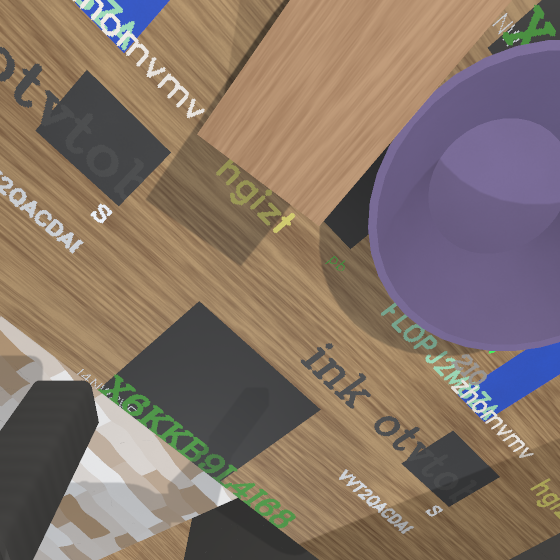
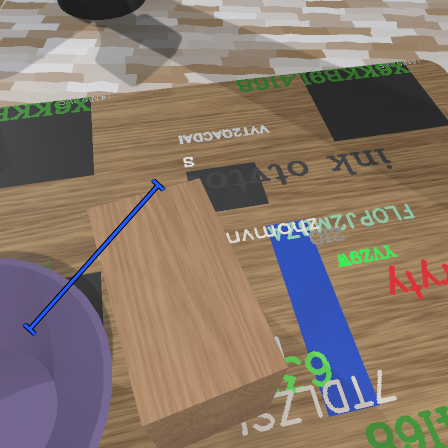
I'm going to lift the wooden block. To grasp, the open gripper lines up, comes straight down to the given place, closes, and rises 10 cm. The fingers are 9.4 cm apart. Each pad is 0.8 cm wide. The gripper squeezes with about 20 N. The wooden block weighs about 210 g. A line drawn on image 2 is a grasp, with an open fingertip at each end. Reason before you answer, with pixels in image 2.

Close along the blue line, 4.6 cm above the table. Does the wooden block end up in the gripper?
Open fingertips: [29, 329] and [158, 185]
Way in: clear.
The fingers overlap it by 2.7 cm from their tips.
They only catch its edge, so the first finger pushes it aside.
Answer: No.
